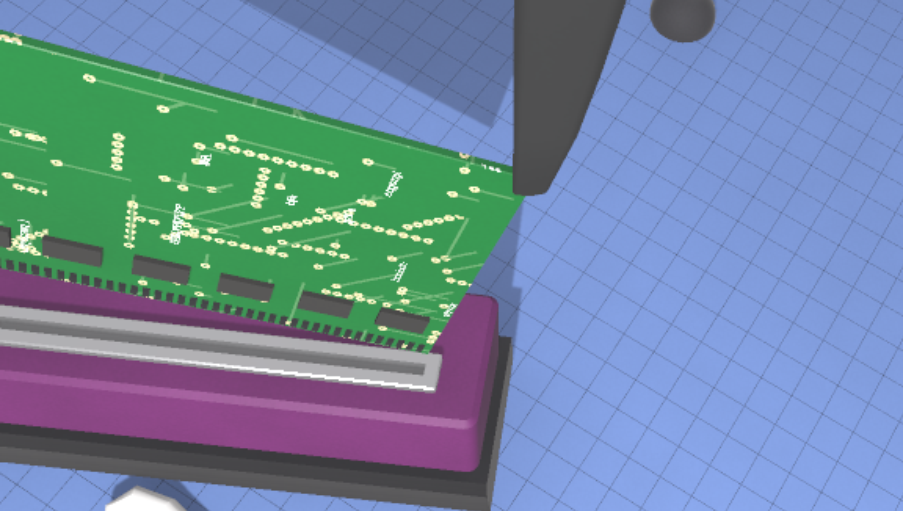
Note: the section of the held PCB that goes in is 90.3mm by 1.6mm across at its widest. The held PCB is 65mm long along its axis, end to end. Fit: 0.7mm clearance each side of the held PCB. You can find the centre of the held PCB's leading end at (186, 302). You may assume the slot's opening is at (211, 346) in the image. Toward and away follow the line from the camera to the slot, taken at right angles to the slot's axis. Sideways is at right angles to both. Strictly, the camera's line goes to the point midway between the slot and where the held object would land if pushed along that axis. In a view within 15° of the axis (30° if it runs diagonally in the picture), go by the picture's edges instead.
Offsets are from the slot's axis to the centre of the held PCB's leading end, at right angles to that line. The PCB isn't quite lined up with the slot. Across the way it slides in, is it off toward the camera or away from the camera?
toward
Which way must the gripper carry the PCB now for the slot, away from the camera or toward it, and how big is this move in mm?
Away from the camera, 14.0 mm.
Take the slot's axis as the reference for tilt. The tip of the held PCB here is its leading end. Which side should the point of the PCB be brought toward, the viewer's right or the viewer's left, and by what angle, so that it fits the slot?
The viewer's right, 13°
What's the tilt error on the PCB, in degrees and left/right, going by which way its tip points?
13° left
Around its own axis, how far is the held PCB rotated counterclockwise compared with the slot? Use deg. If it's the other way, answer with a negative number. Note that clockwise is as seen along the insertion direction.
+4
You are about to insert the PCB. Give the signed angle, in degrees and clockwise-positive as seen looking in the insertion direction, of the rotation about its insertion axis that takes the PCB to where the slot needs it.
+4°
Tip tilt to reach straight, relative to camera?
13° toward the camera.
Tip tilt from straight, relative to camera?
13° away from the camera.
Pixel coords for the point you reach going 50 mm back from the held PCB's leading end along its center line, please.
(214, 153)
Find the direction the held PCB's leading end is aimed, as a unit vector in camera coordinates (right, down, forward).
[-0.41, 0.48, 0.77]
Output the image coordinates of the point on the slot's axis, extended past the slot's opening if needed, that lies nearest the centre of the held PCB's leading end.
(171, 244)
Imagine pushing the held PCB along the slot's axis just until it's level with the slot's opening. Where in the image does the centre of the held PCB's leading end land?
(226, 399)
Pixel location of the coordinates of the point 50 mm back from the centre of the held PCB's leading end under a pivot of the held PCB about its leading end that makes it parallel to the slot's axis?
(110, 115)
